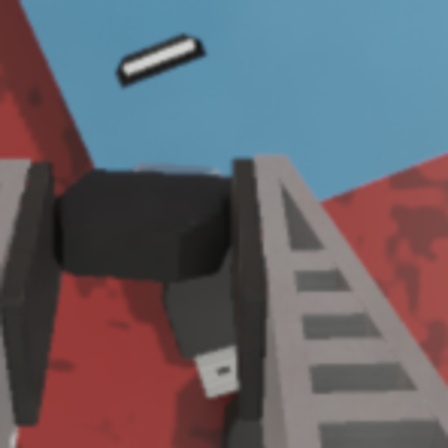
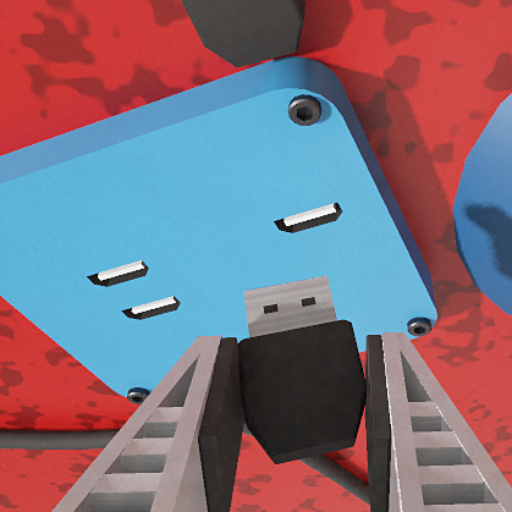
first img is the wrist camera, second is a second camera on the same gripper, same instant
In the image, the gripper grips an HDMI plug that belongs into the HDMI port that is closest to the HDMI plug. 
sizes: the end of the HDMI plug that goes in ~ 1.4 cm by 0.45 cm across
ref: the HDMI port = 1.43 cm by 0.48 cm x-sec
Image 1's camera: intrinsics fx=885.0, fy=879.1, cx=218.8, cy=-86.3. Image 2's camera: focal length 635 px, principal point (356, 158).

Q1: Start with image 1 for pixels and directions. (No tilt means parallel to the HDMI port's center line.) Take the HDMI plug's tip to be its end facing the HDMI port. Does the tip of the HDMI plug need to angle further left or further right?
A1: Further left

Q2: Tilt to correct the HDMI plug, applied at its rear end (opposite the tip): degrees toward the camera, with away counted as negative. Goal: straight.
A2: -10°

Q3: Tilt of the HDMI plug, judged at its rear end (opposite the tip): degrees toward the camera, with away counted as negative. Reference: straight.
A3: 10°

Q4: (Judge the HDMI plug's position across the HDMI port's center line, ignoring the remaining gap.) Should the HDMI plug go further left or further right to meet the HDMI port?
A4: left

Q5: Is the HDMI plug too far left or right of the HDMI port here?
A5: right

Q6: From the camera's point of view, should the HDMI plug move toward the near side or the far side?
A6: Toward the near side.

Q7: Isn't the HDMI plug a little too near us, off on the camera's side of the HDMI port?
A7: No

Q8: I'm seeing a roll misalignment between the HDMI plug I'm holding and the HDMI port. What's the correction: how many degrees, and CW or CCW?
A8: 21° CCW

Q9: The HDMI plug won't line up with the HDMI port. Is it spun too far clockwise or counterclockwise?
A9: It's spun 21° too far clockwise.
